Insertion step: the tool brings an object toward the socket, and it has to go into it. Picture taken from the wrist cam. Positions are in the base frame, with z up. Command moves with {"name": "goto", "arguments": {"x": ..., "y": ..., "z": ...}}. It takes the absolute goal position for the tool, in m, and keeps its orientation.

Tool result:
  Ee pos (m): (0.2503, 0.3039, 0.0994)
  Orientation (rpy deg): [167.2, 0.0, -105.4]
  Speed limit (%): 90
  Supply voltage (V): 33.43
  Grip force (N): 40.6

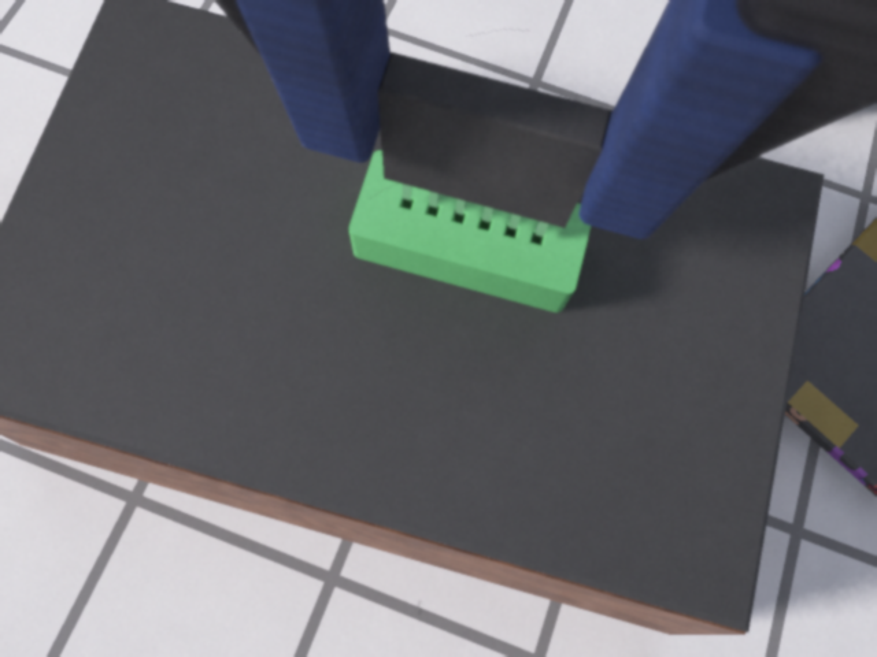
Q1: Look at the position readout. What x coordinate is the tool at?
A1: 0.2503
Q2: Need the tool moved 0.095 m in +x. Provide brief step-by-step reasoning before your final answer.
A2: Now at (0.2503, 0.3039, 0.0994)
Move by (0.0950, 0.0000, 0.0000)
x: 0.2503 + 0.0950 = 0.3453
y: 0.3039 + 0.0000 = 0.3039
z: 0.0994 + 0.0000 = 0.0994
Answer: {"name": "goto", "arguments": {"x": 0.3453, "y": 0.3039, "z": 0.0994}}
